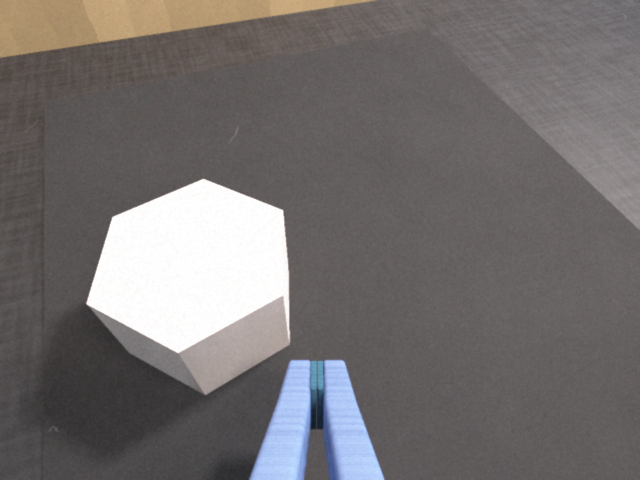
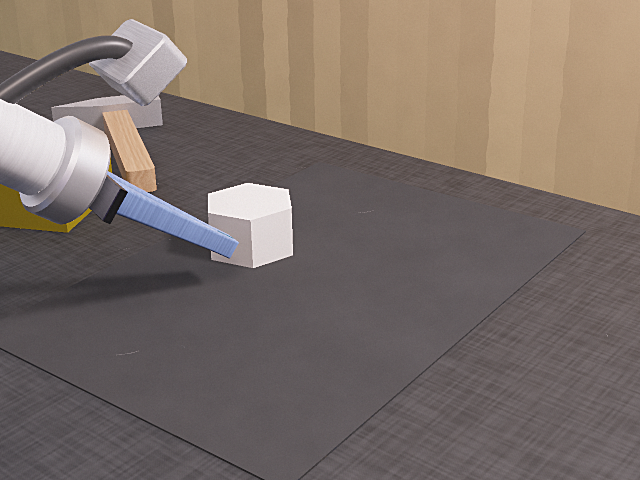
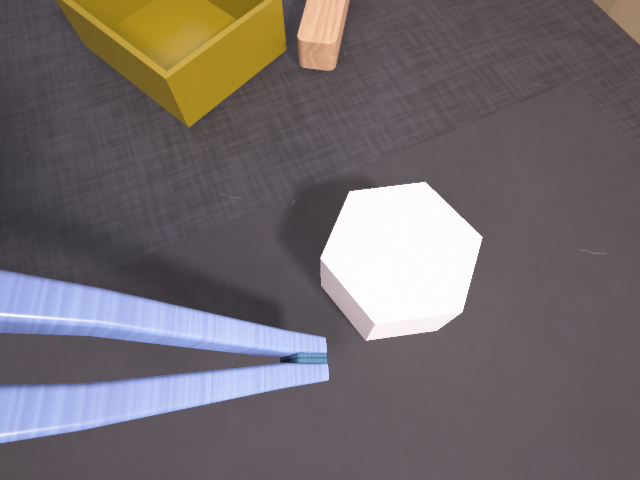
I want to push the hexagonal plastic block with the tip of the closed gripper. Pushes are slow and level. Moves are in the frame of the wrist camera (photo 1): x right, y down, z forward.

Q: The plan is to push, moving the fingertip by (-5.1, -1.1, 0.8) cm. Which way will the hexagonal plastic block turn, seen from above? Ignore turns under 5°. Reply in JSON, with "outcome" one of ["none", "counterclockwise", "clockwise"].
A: {"outcome": "clockwise"}

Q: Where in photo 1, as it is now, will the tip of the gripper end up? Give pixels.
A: (160, 338)
